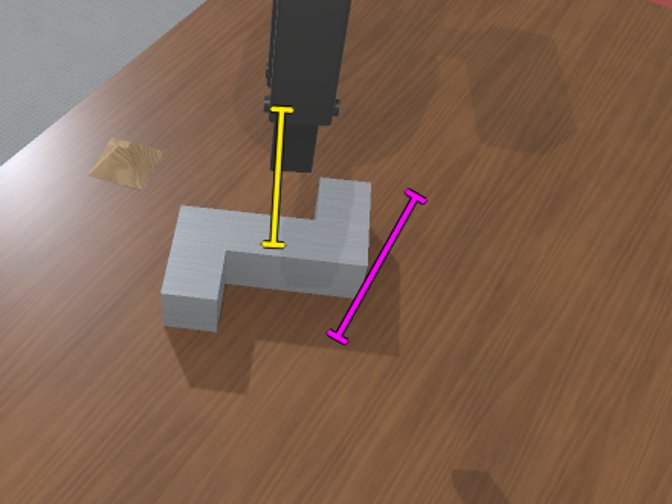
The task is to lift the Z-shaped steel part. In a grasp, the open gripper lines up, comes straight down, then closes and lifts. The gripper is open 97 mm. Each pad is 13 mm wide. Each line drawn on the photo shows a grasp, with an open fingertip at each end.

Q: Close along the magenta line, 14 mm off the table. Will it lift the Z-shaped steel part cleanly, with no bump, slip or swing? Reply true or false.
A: false
